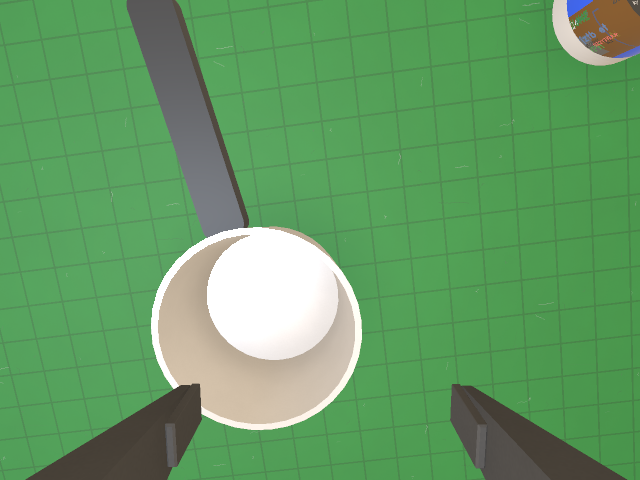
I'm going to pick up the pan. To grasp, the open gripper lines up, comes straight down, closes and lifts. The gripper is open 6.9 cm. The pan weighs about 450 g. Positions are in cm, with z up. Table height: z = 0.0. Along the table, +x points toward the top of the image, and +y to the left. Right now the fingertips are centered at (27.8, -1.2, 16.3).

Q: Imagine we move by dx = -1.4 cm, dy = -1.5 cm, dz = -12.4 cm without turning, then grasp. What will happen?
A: It's held firmly, and lifts cleanly.

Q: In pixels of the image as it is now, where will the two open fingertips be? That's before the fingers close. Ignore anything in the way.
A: (292, 309) and (408, 309)
